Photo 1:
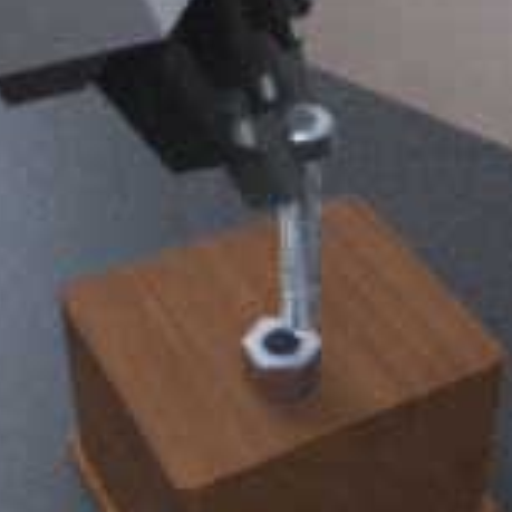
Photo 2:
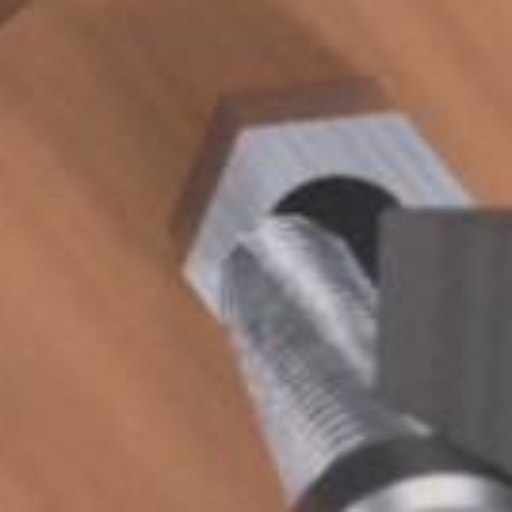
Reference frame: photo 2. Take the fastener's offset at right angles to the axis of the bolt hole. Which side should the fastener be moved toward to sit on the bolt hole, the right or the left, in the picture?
right
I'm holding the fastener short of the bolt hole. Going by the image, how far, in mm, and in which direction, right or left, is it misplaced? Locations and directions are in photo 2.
4 mm, left
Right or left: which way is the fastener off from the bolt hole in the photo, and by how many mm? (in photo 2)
Left, 4 mm
